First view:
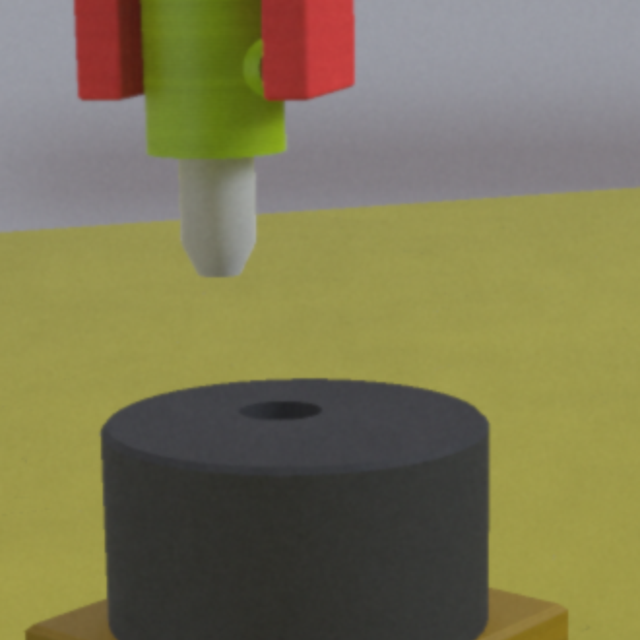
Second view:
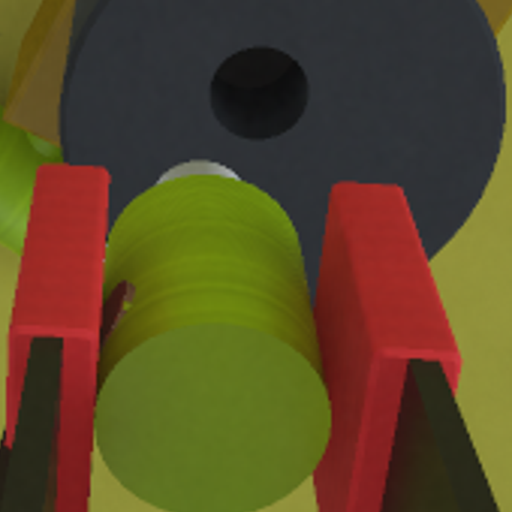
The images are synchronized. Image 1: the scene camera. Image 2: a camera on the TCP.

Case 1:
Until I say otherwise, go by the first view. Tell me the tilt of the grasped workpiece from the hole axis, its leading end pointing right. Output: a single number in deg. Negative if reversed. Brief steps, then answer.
Leading end at [219, 273]
30 mm back along its center line: [213, 56]
If it were straight, that would be at [213, 56]
The difference has a component of 0.1 px left
At about 7.32 px/mm, that's 0.1 / 7.32 = 0.0 mm
Its back end leans asin(0.0 / 30) = 0° that way
=> 0
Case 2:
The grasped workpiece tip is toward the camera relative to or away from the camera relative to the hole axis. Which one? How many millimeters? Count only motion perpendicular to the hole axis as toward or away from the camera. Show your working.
The first view: leading end at [219, 273], hole at [280, 410]
The second view: leading end at [198, 187], hole at [258, 94]
Let g be the gap along the axis, d the offset away from the first view's camera, and s the offset to the right in the first view
s ≈ -8.2 mm
In the first view it looks 19.3 mm out along the axis: 0.97 g + 0.23 d = 19.3
In the second view it looks 8.8 mm out along the axis: 0.38 g - 0.93 d - 0.04 s = 8.8
Solving: g = 20.1 mm, d = -0.9 mm
=> 0.9 mm toward
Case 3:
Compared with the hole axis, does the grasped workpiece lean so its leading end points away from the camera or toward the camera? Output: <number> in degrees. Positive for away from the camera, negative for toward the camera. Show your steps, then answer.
If it were straight, the grasped workpiece would be seen about 81° from end-on
It's seen about 81° from end-on
Its back end leans 81 - 81 = 0°
=> 0
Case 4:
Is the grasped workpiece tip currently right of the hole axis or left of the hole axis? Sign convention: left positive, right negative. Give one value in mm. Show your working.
Leading end at [219, 273], hole at [280, 410]
Gap along the axis ≈ 20.1 mm
Pushed straight in, it lands at [223, 413]
Its miss has a component of 57.8 px left
Scale that way ≈ 7.01 px/mm
Offset = 57.8 / 7.01 = 8.2 mm
=> 8.2
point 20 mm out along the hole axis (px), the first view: [278, 272]
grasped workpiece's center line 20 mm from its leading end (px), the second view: [203, 277]
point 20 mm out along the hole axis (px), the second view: [270, 163]
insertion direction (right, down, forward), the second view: [0.02, -0.48, 0.88]
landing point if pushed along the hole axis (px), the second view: [193, 116]
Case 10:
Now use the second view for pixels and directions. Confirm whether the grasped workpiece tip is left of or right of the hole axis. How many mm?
8.1 mm left
